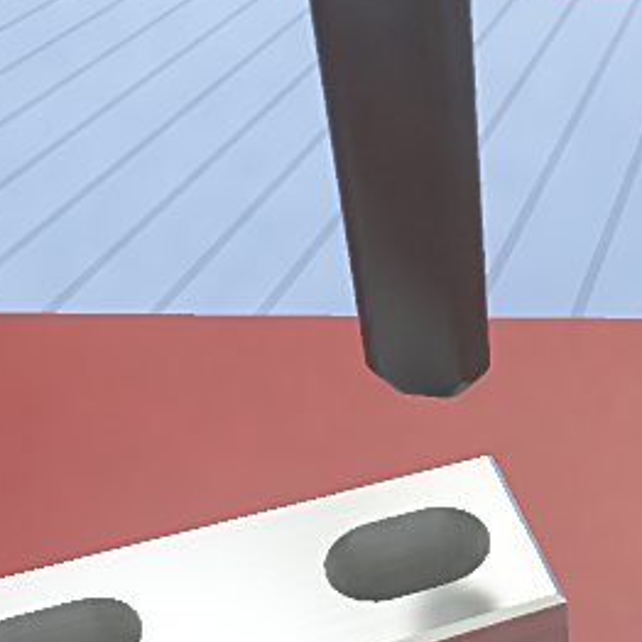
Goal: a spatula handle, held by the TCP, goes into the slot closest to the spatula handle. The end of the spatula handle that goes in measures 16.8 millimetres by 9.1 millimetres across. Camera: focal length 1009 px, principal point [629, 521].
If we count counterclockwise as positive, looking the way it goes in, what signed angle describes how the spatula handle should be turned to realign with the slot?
28°
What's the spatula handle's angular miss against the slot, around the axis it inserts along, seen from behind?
28 degrees clockwise
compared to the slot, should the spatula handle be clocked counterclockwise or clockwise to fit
counterclockwise
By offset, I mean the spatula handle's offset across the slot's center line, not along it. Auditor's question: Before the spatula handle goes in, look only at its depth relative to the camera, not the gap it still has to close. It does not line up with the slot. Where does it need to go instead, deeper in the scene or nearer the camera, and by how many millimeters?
Nearer the camera, 10 mm
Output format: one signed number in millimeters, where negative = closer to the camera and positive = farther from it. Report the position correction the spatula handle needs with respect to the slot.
-10
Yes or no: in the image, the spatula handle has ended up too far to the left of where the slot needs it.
No
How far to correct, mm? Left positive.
7 mm
